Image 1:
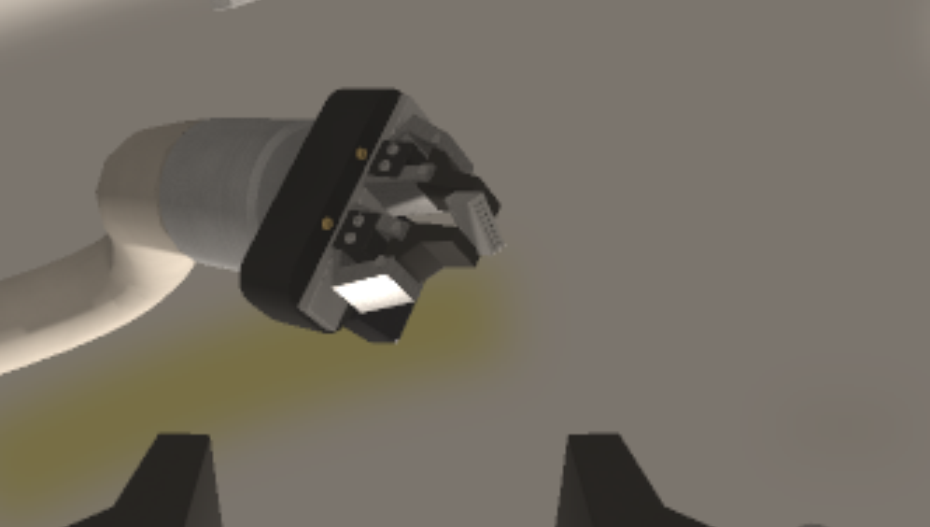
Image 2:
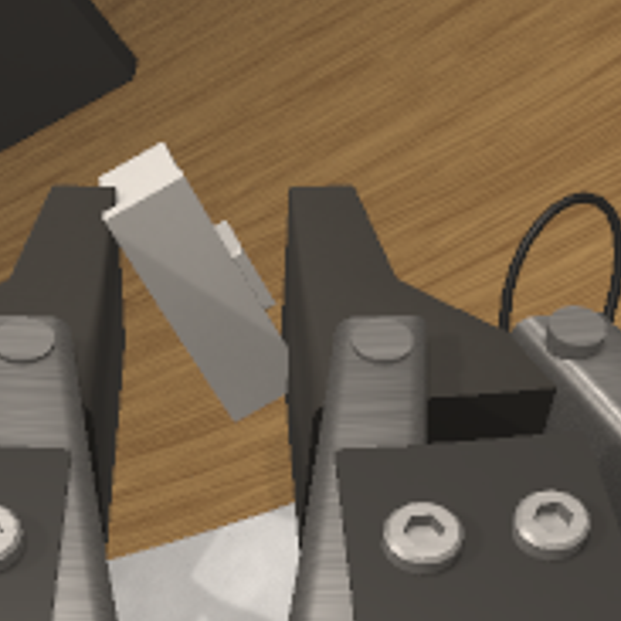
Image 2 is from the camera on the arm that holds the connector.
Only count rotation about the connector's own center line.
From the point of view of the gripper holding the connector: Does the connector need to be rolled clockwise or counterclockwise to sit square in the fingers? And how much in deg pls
clockwise, 28.8°
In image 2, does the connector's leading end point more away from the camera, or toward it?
away
